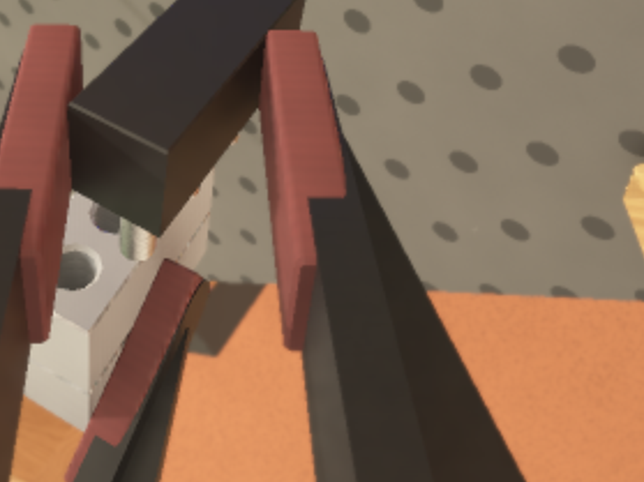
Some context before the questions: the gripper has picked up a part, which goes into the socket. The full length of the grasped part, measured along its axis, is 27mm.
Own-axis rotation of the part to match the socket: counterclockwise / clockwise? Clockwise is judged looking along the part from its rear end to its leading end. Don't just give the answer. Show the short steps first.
Across its leading end, its midline runs from [170, 179] to [196, 193]
Matched to the socket, that would run from [169, 179] to [196, 192]
So it's rolled about 2° clockwise
=> Counterclockwise
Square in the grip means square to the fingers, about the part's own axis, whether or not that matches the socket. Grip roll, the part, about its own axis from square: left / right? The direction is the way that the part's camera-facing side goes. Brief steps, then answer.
Across its leading end, its midline runs from [170, 179] to [196, 193]
Square in the fingers, that would run from [168, 185] to [198, 187]
So it's rolled about 30° left
=> Left
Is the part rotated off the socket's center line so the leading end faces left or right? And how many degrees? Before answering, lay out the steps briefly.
Leading end at [183, 186]
20 mm back along its center line: [195, 80]
If it were straight, that would be at [192, 76]
The difference has a component of 3.1 px right
At about 7.82 px/mm, that's 3.1 / 7.82 = 0.4 mm
Its rear end leans asin(0.4 / 20) = 1° that way, so its leading end points left
=> Left, 1°
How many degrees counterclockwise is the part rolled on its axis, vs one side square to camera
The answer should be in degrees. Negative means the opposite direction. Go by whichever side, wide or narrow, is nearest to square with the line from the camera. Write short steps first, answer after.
Across its leading end, its midline runs from [170, 179] to [196, 193]
Square to the camera, that would run from [168, 184] to [198, 188]
So it's rolled about 25° clockwise
=> -25
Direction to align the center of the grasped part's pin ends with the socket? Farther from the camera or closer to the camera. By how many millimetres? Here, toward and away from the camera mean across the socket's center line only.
Farther, 10.0 mm
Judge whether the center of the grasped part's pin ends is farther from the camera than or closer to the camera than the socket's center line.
Closer
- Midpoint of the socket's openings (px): [115, 213]
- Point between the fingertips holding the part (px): [172, 68]
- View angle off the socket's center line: 41°
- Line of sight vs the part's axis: 41°
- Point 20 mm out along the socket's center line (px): [118, 121]
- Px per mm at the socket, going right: 6.2
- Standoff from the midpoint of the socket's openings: 17.9 mm
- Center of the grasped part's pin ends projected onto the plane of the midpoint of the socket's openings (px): [176, 268]
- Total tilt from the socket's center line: 2°
